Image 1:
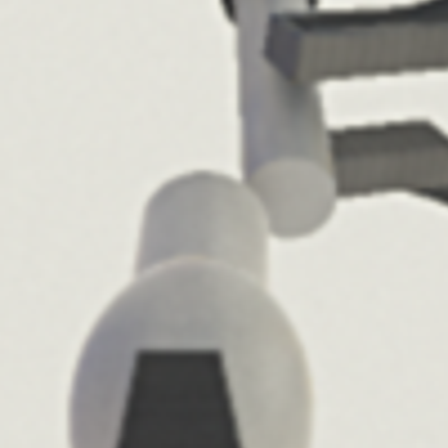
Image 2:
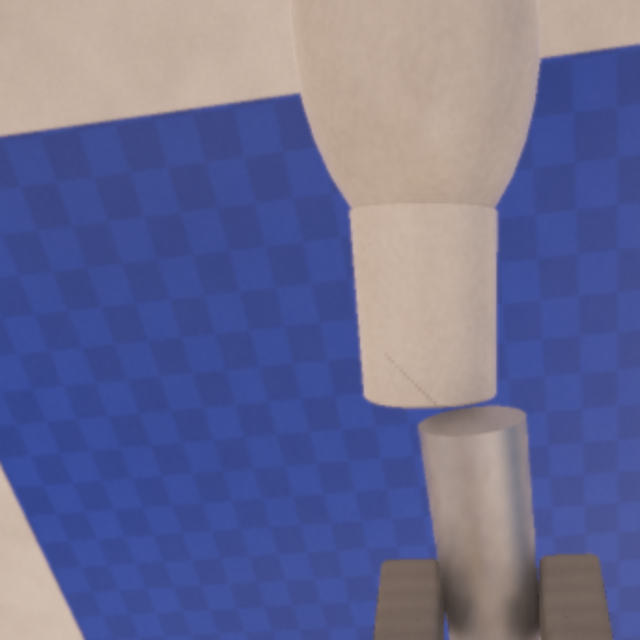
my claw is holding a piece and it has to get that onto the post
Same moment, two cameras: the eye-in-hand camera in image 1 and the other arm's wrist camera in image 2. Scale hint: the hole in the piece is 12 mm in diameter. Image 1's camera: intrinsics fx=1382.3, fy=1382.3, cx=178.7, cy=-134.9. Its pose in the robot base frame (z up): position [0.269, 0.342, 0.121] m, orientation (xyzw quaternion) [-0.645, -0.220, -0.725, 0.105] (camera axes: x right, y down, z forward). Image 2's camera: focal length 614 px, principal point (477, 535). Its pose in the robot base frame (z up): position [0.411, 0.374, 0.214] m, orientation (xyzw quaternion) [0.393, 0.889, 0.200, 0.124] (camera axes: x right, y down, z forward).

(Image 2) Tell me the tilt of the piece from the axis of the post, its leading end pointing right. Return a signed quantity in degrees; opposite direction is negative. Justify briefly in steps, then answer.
Leading end at (430, 395)
30 mm back along its center line: (419, 85)
If it were straight, that would be at (388, 83)
The difference has a component of 30.4 px right
At about 10.35 px/mm, that's 30.4 / 10.35 = 2.9 mm
Its tail end leans asin(2.9 / 30) = 6° that way, so its leading end points left
Answer: -6
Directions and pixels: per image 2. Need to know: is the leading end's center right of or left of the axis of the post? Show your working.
Leading end at (430, 395), post at (471, 420)
Gap along the axis ≈ 0.9 mm
Pushed straight on, it lands at (431, 403)
Its miss has a component of 37.6 px left
Scale that way ≈ 9.09 px/mm
Offset = 37.6 / 9.09 = 4.1 mm
Answer: Left
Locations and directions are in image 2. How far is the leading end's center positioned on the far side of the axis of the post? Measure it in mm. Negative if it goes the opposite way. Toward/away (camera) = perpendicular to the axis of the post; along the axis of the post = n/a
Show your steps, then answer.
Image 2: leading end at (430, 395), post at (471, 420)
Image 1: leading end at (204, 228), post at (289, 199)
Let g be the gap along the axis, d the offset away from image 2's camera, and s the offset to the right in image 2
s ≈ -4.1 mm
In image 2 it looks 3.3 mm out along the axis: 0.97 g + 0.25 d + 0.01 s = 3.3
In image 1 it looks -10.2 mm across the axis (right is positive): -0.99 d + 0.17 s = -10.2
Solving: g = 1.0 mm, d = 9.6 mm
Answer: 9.6
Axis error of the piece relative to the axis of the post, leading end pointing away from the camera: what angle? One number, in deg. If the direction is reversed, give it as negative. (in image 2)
-2
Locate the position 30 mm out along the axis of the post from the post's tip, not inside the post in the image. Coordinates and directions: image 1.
(306, 377)
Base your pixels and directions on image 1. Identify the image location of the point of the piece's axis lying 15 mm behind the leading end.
(199, 299)
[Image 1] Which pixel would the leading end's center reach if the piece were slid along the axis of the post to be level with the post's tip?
(204, 223)
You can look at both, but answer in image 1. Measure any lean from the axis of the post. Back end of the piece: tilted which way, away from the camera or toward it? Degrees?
Toward the camera, 6°
